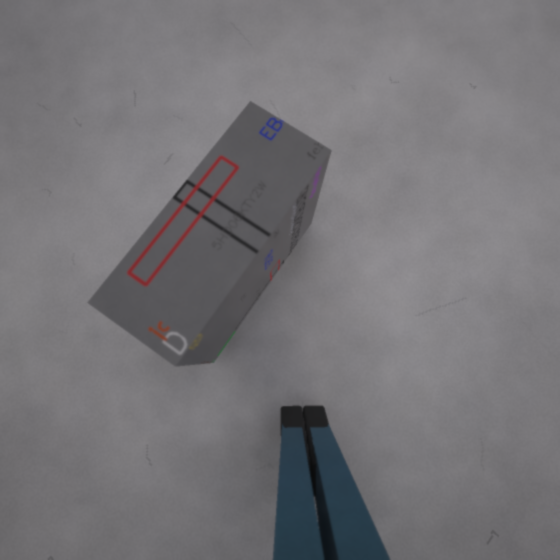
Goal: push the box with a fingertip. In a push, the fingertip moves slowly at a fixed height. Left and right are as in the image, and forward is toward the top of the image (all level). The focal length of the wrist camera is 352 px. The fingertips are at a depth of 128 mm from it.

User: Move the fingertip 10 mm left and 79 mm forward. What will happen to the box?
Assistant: It slides, and turns counterclockwise by about 25° (seen from above).
